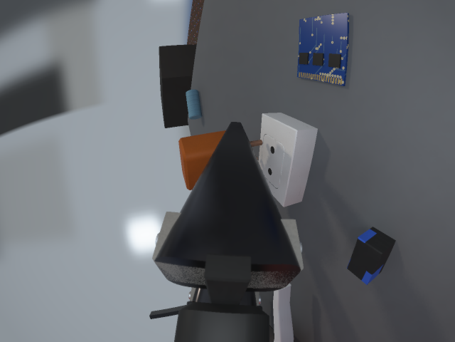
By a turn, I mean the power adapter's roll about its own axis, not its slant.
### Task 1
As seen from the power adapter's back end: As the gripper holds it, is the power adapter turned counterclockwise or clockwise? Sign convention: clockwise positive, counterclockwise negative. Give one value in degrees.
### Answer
10.0
